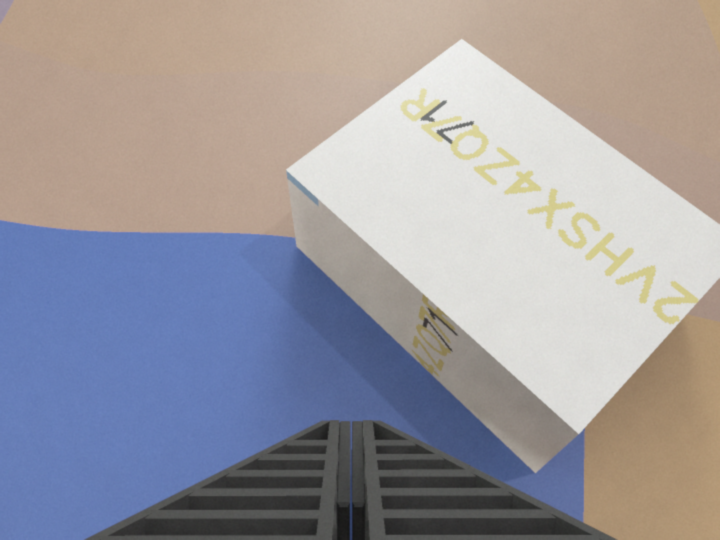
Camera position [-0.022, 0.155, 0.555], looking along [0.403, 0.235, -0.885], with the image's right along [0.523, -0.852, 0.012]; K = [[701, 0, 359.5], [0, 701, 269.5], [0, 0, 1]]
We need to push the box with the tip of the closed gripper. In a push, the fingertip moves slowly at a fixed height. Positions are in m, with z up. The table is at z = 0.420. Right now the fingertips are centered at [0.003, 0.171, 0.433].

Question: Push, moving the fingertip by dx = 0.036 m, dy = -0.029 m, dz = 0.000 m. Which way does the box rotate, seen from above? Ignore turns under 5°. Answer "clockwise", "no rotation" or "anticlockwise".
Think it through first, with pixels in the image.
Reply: The push goes from [351, 449] to [588, 366].
In the image, it goes mostly right.
The center of mass is at [496, 245]. Projected to the push's height, it's at [495, 250].
The push's line passes below the center of mass.
Pushing right, below the center of mass, turns it counterclockwise.
Answer: anticlockwise

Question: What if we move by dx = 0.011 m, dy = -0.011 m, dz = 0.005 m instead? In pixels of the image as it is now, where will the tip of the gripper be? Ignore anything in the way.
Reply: [438, 422]

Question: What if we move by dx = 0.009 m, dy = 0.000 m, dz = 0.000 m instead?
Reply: [376, 407]

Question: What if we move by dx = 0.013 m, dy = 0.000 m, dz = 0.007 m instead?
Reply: [391, 373]
